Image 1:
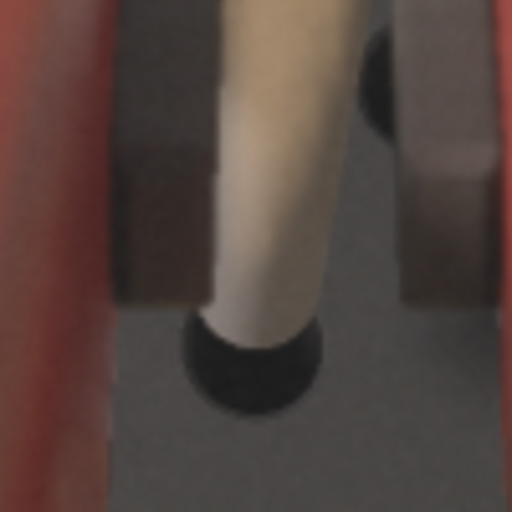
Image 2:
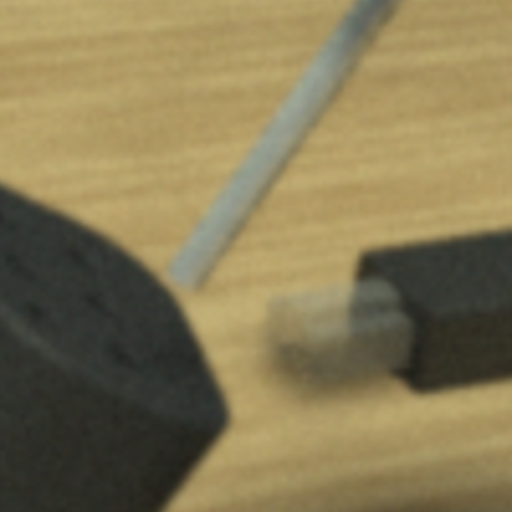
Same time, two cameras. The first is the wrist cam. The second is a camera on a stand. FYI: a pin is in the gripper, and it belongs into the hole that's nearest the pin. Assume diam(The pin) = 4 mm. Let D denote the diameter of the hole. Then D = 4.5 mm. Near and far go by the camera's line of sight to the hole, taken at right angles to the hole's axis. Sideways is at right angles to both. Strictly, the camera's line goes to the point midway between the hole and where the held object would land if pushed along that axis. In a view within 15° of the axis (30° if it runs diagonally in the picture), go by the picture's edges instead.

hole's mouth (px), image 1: (256, 345)
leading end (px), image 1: (257, 285)
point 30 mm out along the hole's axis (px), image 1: (255, 170)
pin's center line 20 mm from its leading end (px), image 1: (276, 135)
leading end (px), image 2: (181, 281)
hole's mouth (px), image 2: (127, 357)
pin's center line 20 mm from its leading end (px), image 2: (289, 128)
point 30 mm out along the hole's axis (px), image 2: (291, 135)
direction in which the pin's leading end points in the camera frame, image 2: [-0.49, 0.81, 0.33]
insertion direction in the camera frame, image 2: [-0.49, 0.79, 0.37]
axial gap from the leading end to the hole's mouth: 10 mm
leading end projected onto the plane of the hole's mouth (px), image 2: (126, 356)
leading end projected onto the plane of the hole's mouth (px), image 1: (257, 339)
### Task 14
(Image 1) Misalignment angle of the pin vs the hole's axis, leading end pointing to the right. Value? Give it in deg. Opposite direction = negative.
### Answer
-2
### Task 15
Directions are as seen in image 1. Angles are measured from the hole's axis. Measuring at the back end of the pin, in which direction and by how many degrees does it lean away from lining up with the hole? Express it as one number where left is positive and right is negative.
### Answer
-2°
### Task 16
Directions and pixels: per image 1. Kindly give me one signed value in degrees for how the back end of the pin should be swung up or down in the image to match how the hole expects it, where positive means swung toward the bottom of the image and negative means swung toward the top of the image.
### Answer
+2°
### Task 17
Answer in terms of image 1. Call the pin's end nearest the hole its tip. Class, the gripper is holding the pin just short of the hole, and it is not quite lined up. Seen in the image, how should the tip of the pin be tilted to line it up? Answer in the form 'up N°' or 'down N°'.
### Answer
up 2°
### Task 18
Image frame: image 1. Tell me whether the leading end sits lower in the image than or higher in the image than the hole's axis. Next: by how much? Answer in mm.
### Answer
0 mm
